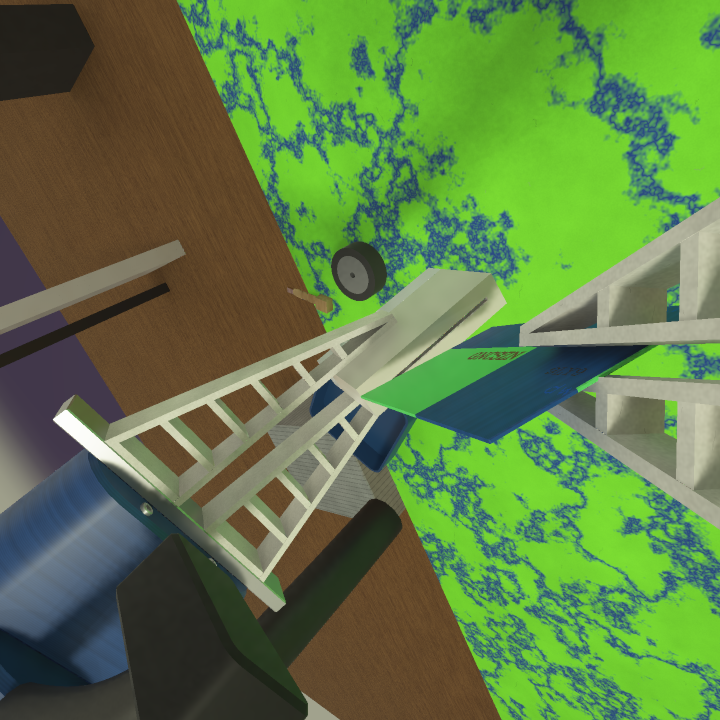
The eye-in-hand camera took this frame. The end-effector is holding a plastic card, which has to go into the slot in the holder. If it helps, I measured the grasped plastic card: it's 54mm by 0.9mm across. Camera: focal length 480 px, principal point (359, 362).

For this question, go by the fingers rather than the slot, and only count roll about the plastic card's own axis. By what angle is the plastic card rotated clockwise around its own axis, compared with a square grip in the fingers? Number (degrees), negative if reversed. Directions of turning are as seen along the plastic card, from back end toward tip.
-27

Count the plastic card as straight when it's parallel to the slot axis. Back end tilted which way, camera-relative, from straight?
Toward the camera.

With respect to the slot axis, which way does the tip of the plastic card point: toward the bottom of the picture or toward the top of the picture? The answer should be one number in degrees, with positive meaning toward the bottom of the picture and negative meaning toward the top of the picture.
8

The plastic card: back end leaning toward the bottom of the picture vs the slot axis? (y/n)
no

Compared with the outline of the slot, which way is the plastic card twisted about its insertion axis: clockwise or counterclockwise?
It's twisted clockwise.

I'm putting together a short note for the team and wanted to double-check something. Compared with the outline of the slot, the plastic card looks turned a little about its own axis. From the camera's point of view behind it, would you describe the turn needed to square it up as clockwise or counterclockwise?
Counterclockwise

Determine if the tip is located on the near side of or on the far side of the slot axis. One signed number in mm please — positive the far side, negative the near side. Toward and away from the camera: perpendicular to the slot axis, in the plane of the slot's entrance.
-6.5

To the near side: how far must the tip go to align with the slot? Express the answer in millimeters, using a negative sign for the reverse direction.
-6.5
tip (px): (428, 361)
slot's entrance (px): (434, 344)
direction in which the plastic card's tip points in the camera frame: [-0.24, -0.01, 0.97]
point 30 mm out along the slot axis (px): (484, 362)
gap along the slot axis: 10.4 mm
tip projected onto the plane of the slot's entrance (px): (414, 355)
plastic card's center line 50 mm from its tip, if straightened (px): (529, 404)
